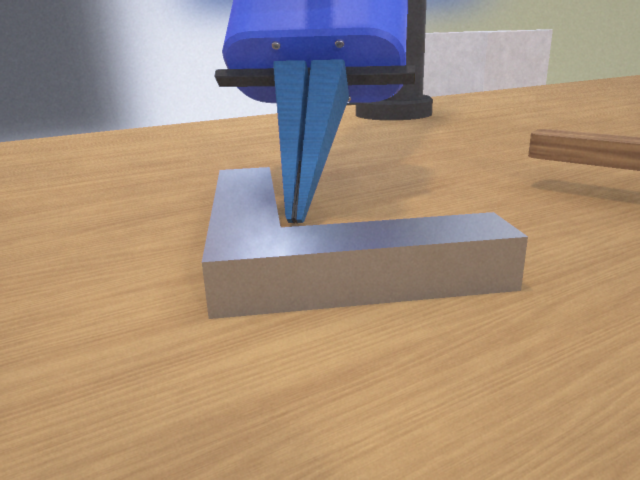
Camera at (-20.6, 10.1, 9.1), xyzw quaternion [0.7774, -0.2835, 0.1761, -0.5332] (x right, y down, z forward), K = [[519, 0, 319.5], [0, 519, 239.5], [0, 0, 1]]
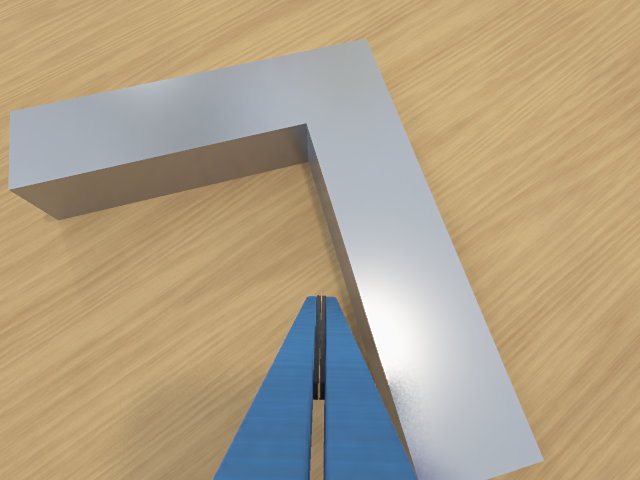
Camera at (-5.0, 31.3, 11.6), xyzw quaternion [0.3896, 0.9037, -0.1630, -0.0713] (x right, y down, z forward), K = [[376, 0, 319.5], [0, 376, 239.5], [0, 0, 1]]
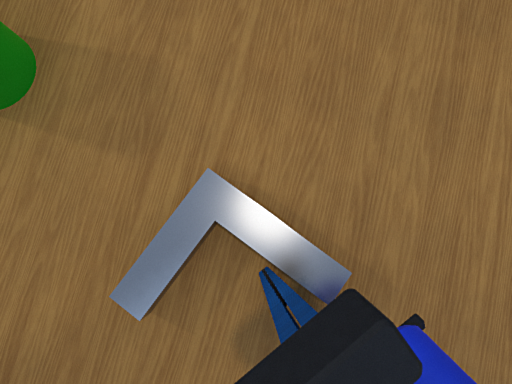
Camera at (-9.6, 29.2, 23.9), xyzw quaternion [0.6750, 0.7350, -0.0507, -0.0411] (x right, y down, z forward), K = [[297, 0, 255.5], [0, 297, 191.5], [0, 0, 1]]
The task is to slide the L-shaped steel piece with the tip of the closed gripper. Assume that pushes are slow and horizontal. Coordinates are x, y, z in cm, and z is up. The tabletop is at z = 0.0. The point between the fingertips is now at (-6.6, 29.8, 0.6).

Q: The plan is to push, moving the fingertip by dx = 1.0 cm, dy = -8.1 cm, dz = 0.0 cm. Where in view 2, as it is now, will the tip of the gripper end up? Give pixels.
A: (129, 161)

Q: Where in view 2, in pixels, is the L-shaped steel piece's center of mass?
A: (292, 192)

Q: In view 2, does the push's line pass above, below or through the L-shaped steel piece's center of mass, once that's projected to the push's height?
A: Below it

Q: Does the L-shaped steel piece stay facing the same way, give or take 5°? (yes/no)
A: no
